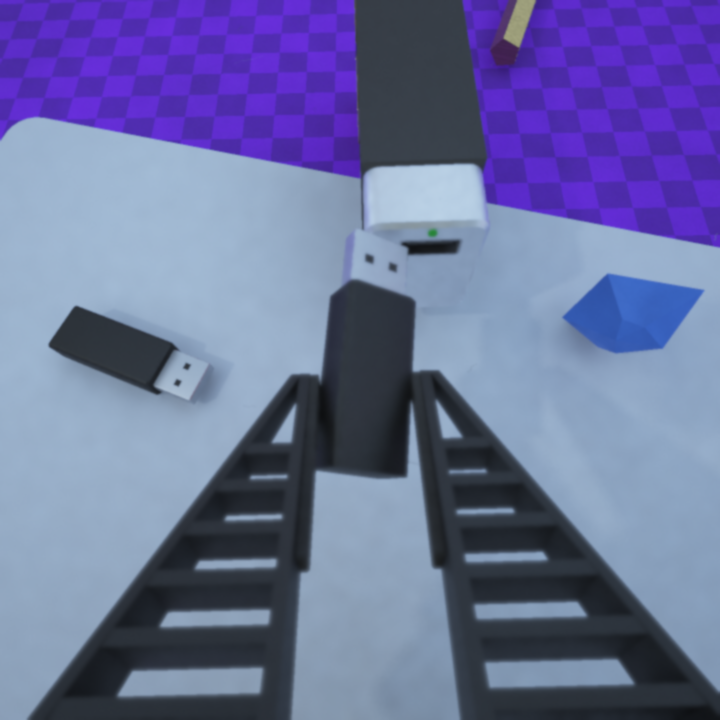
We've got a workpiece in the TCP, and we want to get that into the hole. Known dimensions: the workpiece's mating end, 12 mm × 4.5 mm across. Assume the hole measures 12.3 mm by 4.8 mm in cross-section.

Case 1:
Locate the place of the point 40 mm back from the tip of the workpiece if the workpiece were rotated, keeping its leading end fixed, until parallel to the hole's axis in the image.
(386, 441)

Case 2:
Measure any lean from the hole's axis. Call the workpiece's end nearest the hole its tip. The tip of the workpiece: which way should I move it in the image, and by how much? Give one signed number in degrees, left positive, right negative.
6°

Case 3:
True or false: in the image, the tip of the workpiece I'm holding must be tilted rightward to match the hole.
False

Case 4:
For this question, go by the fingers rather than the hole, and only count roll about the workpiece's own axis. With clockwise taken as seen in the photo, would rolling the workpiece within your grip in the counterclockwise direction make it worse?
No

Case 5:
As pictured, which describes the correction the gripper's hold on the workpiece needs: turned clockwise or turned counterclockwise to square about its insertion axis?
It needs to be turned counterclockwise.

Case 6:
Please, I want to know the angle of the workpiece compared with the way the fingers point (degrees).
28°

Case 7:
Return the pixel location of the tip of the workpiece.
(377, 242)

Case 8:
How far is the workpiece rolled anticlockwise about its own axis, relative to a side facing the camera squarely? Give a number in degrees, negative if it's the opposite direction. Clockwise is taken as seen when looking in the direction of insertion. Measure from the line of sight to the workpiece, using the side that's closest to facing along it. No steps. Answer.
-29

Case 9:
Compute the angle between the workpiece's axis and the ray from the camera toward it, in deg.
58°

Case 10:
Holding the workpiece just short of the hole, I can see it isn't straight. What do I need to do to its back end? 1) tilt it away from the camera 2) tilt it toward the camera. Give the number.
2

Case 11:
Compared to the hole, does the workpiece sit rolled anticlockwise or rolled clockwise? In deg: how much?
clockwise, 30°

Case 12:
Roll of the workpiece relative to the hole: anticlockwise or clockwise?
clockwise

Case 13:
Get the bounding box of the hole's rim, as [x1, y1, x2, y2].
[400, 239, 460, 255]

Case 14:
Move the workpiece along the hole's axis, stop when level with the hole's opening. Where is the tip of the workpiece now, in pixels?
(376, 231)

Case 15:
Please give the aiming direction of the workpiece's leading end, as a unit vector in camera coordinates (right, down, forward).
[0.08, -0.94, 0.32]

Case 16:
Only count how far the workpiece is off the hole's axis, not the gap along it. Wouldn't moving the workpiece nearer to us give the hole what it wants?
No
